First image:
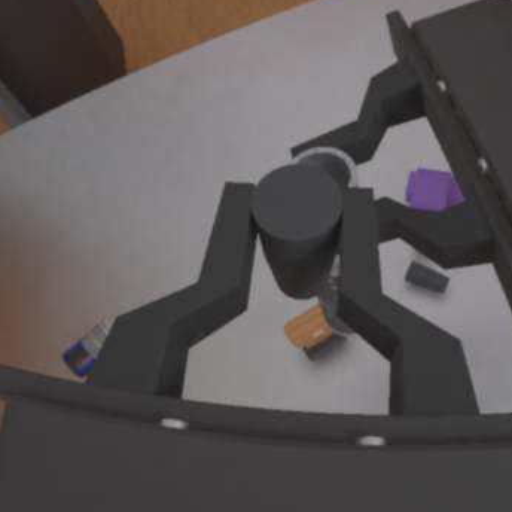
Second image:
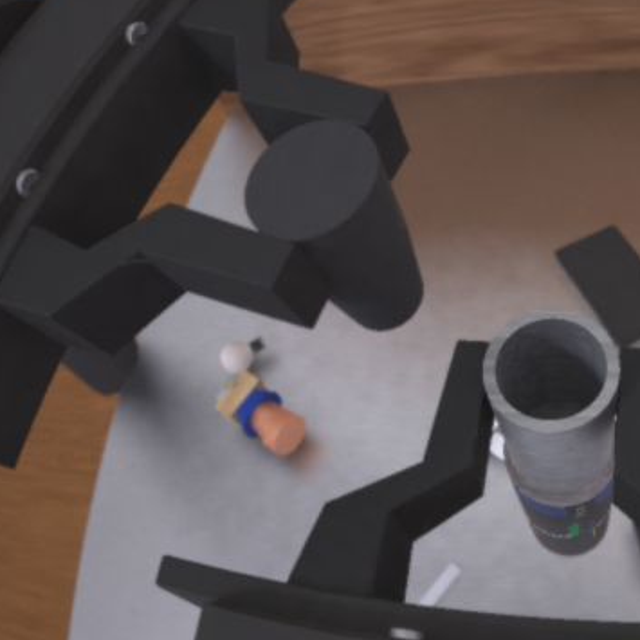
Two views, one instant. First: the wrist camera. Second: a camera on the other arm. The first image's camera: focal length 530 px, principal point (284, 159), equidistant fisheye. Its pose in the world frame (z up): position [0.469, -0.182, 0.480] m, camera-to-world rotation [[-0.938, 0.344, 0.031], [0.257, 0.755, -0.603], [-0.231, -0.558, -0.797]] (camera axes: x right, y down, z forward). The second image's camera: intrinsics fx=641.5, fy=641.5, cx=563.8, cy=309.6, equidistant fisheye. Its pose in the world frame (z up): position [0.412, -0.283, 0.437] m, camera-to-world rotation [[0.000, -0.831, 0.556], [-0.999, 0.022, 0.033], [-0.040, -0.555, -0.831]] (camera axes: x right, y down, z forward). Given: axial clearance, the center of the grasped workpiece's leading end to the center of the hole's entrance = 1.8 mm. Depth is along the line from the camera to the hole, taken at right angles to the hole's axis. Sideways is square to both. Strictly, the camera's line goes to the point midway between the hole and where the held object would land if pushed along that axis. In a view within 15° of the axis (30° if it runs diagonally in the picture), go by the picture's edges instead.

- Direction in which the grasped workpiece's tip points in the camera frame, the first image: [0.06, 0.61, 0.79]

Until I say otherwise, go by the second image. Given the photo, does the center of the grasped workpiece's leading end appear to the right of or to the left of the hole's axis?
Left

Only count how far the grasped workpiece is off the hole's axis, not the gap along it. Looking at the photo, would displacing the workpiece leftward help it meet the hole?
No
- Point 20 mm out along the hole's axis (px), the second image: (543, 309)

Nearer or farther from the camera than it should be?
farther

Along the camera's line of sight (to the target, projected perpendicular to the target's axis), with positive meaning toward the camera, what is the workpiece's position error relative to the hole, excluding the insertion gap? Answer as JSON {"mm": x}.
{"mm": -25.3}
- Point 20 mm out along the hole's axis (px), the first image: (311, 138)
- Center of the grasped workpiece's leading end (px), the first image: (302, 275)
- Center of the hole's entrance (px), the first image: (320, 177)

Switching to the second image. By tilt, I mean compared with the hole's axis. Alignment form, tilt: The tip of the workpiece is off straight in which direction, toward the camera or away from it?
The tip is off straight by 7° away from the camera.

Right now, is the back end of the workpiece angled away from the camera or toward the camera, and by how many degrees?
Toward the camera, 7 degrees
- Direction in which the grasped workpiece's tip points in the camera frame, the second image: [0.04, 0.40, 0.92]

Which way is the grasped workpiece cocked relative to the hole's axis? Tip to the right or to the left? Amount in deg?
3 degrees right

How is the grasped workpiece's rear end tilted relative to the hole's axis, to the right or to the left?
Left
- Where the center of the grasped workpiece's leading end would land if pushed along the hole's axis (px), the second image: (387, 298)
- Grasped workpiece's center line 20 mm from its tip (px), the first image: (299, 241)
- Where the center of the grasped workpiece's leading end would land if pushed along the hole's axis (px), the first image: (303, 277)
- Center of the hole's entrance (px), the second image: (551, 367)
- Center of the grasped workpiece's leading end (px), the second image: (384, 293)

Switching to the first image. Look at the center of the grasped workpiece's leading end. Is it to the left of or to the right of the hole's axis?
Left

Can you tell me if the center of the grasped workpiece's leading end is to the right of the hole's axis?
No
